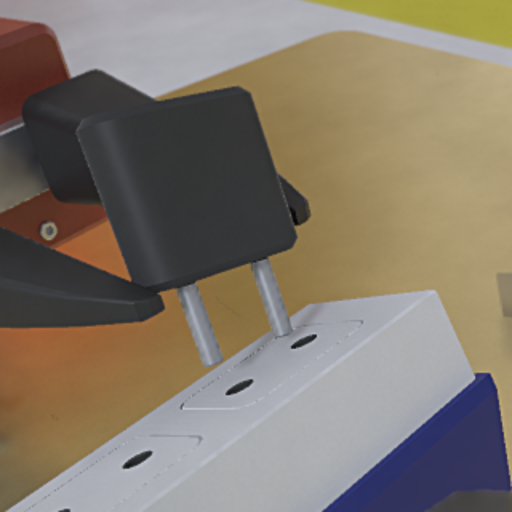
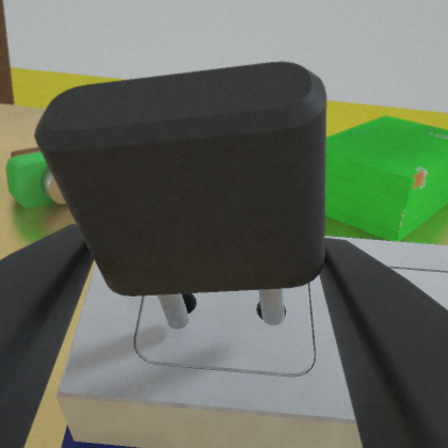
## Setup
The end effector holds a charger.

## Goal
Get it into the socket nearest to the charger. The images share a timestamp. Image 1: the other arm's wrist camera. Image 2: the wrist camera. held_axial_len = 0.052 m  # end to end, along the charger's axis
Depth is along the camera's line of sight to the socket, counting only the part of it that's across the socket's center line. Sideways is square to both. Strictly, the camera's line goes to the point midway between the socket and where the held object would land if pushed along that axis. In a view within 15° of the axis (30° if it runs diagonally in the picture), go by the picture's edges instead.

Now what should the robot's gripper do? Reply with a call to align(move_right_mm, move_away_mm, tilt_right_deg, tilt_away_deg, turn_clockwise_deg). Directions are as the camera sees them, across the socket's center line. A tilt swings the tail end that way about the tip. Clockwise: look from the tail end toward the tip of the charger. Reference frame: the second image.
align(-0.1, 5.5, 11, 1, 2)

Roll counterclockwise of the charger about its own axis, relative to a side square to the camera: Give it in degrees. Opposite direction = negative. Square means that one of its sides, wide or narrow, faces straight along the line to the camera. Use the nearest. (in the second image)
-13

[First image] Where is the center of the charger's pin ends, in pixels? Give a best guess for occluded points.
(250, 349)

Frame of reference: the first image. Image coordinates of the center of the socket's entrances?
(272, 363)

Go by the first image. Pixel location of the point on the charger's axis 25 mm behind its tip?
(210, 235)

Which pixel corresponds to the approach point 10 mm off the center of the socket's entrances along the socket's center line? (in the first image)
(250, 322)

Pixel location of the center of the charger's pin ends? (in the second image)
(225, 319)

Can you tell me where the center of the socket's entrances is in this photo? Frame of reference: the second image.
(226, 306)

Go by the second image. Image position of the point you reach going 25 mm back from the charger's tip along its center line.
(206, 236)

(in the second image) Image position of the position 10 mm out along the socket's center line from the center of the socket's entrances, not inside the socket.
(229, 277)

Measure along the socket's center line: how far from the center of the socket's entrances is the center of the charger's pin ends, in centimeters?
0.37 cm

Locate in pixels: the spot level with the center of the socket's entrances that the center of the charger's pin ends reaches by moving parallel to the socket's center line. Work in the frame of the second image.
(224, 328)

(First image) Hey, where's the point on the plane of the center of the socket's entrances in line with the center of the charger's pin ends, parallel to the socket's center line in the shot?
(258, 364)
